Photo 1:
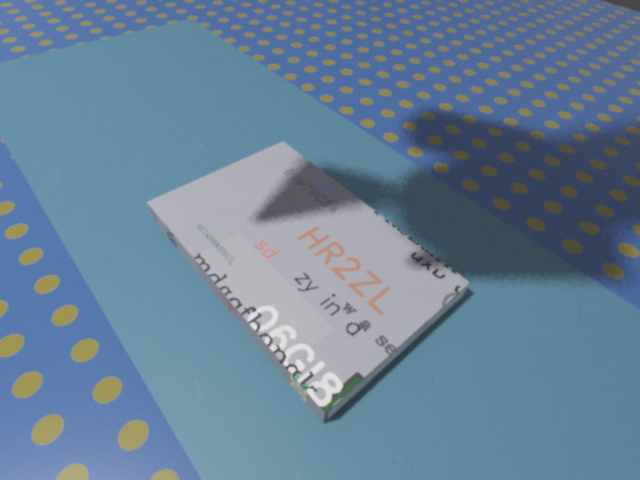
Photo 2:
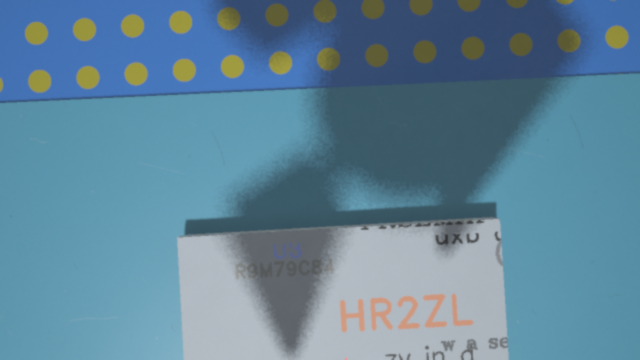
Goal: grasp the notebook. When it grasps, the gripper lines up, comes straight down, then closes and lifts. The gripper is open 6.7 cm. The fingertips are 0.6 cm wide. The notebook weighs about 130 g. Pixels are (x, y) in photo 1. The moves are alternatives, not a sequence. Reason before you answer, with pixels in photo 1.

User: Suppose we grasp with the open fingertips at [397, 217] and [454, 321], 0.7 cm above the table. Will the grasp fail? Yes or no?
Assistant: Way in: clear.
The fingers overlap it by 0.5 cm from their tips.
They meet a corner or a slope.
That's too steep for friction to hold.
Answer: Yes

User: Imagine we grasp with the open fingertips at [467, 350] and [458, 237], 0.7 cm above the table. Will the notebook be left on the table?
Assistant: Way in: clear.
The fingers overlap it by 0.5 cm from their tips.
They meet a corner or a slope.
That's too steep for friction to hold.
Answer: Yes
